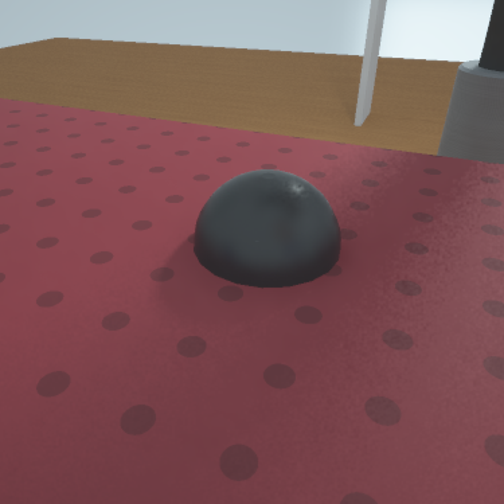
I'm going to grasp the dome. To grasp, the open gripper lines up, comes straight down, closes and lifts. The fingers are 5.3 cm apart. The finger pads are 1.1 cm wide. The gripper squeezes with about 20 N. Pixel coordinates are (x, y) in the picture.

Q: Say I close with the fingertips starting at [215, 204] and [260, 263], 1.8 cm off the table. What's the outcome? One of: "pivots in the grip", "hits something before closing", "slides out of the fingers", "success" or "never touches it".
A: hits something before closing
